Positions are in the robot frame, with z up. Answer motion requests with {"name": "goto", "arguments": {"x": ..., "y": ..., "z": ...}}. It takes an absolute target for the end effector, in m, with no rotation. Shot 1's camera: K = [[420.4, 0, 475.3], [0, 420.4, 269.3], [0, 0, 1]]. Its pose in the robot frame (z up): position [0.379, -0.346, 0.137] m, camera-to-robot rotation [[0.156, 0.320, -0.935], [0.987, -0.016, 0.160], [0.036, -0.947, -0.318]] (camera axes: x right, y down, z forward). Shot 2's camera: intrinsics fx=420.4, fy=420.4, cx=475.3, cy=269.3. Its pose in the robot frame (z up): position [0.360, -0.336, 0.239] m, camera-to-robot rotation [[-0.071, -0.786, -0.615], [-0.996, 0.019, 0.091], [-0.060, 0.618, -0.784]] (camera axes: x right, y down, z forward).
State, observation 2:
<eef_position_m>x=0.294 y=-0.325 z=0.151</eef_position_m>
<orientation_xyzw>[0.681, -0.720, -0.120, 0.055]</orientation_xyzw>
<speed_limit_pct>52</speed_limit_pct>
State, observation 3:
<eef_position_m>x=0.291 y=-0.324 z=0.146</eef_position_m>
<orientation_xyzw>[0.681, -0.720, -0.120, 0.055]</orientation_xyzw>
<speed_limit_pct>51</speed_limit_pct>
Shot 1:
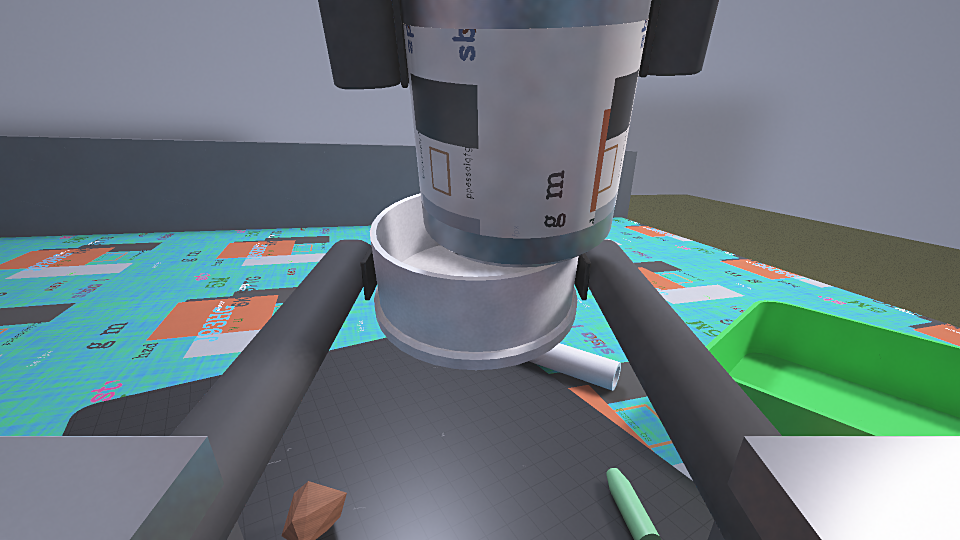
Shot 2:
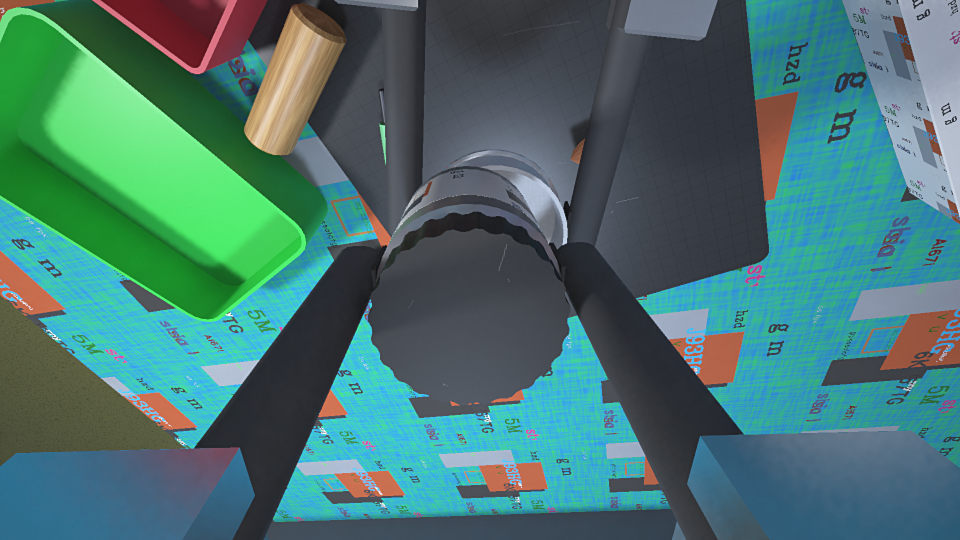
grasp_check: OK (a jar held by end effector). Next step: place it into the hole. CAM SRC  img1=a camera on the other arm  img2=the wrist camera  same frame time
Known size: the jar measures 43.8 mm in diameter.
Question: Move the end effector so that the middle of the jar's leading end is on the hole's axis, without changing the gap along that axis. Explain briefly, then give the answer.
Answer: Now at x=0.291 y=-0.324 z=0.146
Move by x=-0.005 y=-0.009 z=0.001
x: 0.291 - 0.005 = 0.286
y: -0.324 - 0.009 = -0.333
z: 0.146 + 0.001 = 0.147
Answer: {"name": "goto", "arguments": {"x": 0.286, "y": -0.333, "z": 0.147}}
